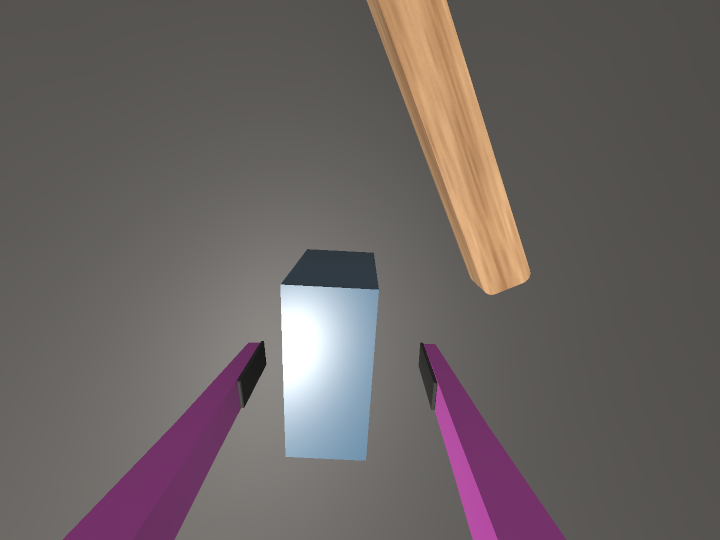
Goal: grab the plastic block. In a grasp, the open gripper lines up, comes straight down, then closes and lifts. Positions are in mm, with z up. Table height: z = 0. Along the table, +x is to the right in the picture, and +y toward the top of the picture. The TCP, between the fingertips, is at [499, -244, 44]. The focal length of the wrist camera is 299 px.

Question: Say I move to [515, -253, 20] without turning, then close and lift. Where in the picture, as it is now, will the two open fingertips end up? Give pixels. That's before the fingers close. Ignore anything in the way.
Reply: [305, 343] and [437, 344]

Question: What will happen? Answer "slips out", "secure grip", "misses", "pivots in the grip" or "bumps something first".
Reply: bumps something first
